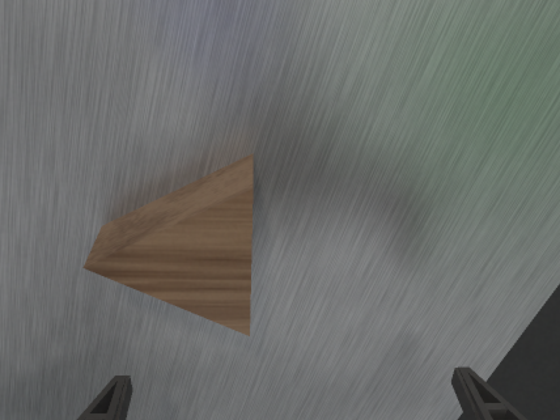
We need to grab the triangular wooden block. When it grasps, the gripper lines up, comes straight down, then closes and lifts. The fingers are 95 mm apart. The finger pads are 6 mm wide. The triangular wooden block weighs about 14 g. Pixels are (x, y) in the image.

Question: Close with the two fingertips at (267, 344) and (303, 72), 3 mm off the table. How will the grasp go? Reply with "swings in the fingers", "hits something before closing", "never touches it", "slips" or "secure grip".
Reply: never touches it
